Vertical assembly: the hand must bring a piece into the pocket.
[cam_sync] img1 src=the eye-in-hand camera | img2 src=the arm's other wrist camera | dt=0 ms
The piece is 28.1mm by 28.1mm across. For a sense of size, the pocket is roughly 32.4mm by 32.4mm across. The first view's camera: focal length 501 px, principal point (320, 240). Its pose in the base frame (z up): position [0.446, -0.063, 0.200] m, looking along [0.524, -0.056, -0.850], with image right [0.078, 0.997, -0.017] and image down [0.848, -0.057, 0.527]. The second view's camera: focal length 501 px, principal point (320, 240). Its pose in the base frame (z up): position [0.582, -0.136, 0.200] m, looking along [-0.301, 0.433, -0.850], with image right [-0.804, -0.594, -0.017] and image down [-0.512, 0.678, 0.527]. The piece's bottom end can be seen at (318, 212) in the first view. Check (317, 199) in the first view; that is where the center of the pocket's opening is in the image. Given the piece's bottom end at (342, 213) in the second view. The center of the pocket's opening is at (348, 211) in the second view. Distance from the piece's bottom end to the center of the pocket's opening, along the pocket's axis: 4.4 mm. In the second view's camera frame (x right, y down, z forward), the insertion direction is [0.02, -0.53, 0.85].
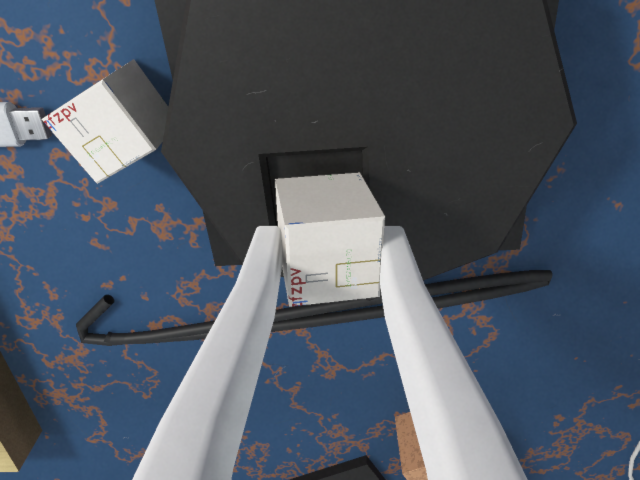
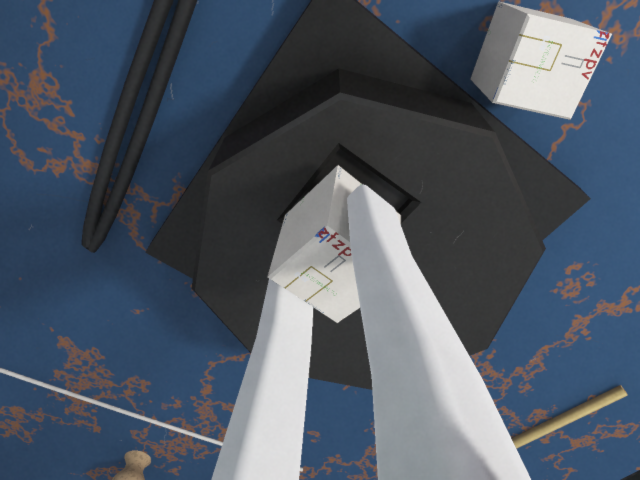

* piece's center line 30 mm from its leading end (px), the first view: (333, 259)
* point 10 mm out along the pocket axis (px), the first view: (316, 213)
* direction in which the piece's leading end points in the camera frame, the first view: [-0.16, -0.51, 0.85]
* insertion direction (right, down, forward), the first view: [0.02, -0.53, 0.85]
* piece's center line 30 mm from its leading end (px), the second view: (333, 273)
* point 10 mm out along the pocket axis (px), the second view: (348, 225)
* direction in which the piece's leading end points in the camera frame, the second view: [0.12, -0.64, 0.76]
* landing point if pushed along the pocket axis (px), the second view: (341, 207)
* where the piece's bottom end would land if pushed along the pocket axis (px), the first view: (318, 206)

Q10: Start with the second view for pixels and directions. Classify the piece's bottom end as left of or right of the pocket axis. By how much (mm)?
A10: left, 2.1 mm

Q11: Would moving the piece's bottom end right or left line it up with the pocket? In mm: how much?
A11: right, 2.1 mm

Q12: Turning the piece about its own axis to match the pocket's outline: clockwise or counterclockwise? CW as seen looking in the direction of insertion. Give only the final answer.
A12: counterclockwise

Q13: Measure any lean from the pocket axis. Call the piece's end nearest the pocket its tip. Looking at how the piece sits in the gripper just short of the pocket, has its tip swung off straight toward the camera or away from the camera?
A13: Its tip has swung 8° toward the camera.

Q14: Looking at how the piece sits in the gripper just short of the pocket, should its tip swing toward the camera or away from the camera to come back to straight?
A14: Its tip should swing 8° away from the camera.

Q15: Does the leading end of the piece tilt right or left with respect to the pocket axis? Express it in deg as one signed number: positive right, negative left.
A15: 7

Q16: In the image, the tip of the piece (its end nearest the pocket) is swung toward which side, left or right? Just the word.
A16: right

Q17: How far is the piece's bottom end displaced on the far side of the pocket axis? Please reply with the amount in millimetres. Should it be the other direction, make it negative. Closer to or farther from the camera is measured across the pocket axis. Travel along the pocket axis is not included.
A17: -1.7

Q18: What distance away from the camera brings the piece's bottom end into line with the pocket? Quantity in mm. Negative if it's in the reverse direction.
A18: 1.7

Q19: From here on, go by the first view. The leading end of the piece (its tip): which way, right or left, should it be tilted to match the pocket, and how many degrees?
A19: Right, 10°

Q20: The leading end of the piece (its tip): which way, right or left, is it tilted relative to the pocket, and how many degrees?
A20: Left, 10°
